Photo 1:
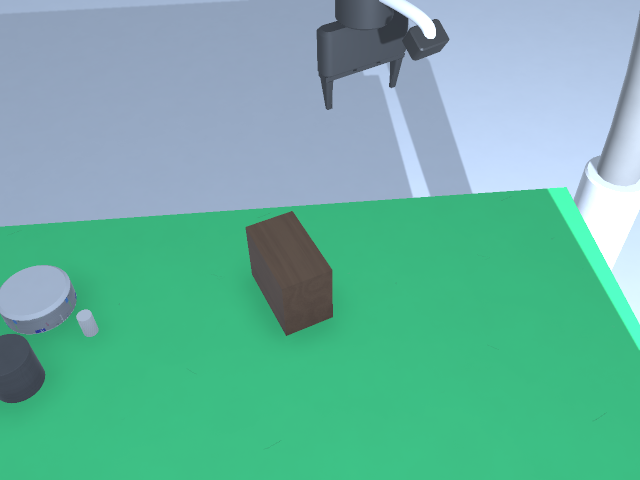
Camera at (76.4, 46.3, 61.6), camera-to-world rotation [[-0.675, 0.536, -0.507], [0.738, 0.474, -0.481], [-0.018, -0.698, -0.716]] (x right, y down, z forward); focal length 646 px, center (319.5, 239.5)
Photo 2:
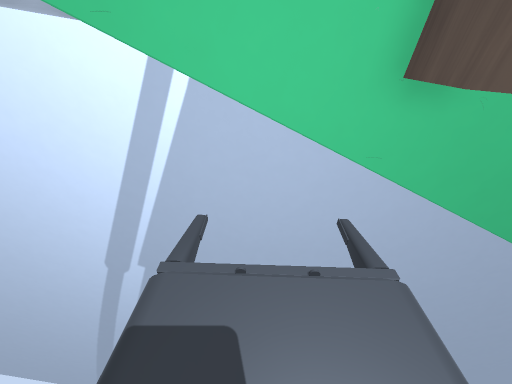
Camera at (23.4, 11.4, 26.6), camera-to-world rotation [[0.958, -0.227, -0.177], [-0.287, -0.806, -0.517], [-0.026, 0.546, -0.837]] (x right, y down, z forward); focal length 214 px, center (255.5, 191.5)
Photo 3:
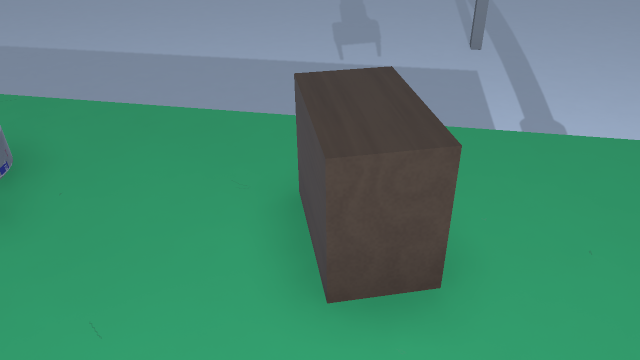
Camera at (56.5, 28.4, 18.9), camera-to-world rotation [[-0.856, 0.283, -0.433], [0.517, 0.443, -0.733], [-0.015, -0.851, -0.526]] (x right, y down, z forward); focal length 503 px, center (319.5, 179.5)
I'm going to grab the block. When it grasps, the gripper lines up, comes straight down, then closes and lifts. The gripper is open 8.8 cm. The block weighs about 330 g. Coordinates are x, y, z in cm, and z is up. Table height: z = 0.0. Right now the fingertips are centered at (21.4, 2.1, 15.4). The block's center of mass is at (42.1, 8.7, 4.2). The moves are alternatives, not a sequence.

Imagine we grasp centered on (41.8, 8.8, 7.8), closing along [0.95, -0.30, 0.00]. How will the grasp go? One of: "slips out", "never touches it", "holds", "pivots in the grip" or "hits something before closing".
holds

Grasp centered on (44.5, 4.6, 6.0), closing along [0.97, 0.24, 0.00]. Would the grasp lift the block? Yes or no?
No

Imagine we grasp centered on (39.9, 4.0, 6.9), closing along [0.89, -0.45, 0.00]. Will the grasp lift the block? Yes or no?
Yes

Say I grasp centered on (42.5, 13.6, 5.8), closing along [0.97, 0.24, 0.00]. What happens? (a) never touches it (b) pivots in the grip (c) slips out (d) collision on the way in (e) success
c

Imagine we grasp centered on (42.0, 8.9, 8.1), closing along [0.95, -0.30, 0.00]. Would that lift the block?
Yes.

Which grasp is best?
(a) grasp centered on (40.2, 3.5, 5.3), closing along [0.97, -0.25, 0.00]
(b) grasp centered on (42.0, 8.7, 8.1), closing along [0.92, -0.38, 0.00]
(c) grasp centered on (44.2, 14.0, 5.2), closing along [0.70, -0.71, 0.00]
(b)
